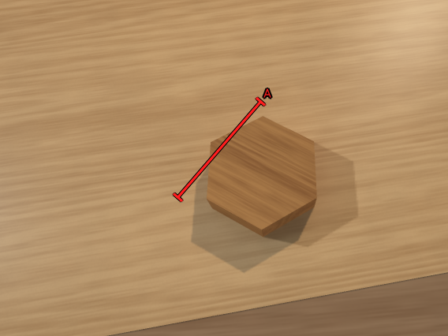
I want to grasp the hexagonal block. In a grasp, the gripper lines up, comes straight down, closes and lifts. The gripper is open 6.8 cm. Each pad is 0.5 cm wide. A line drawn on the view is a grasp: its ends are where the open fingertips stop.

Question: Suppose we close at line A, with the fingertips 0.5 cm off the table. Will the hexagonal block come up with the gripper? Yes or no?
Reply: No
